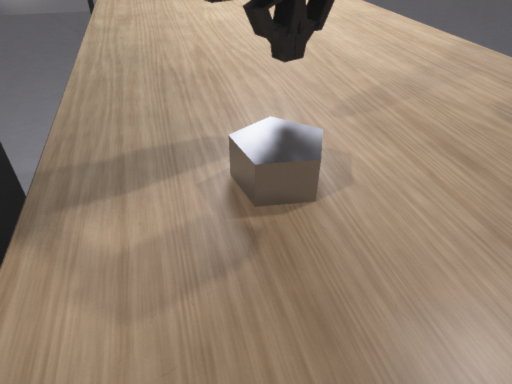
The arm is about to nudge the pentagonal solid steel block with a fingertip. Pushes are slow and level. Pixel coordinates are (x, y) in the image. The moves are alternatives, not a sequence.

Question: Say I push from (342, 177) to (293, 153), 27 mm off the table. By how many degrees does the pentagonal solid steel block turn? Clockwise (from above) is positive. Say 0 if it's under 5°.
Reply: 0

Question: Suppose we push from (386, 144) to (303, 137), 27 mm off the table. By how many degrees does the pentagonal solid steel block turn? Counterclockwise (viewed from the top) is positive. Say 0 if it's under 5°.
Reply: 22

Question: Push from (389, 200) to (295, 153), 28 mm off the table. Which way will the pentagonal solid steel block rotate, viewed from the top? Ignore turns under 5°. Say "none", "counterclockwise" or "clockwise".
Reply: none

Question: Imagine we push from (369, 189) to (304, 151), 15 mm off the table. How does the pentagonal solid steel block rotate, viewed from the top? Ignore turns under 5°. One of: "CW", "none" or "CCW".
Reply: CCW

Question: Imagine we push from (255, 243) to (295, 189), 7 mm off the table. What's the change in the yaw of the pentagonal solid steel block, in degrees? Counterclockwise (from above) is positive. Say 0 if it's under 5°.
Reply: 33
